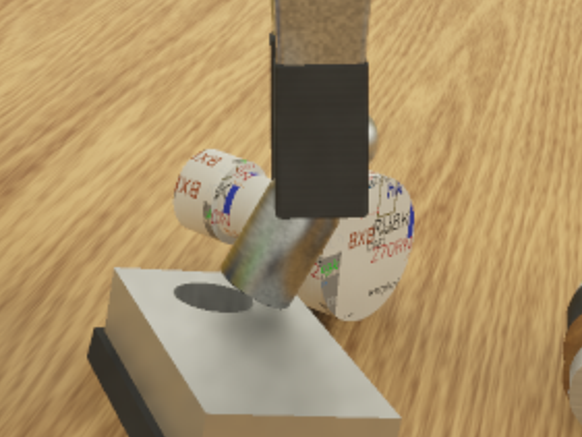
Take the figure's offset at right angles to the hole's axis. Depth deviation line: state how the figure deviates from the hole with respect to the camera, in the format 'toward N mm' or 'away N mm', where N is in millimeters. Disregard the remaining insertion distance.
toward 2.3 mm

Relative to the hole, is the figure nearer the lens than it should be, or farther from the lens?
Nearer

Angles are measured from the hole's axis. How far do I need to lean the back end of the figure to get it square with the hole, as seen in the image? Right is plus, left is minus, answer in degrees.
-20°

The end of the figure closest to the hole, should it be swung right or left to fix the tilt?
It should be swung right.

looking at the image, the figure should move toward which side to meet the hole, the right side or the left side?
the left side

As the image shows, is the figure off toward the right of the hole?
Yes

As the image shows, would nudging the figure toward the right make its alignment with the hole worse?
Yes
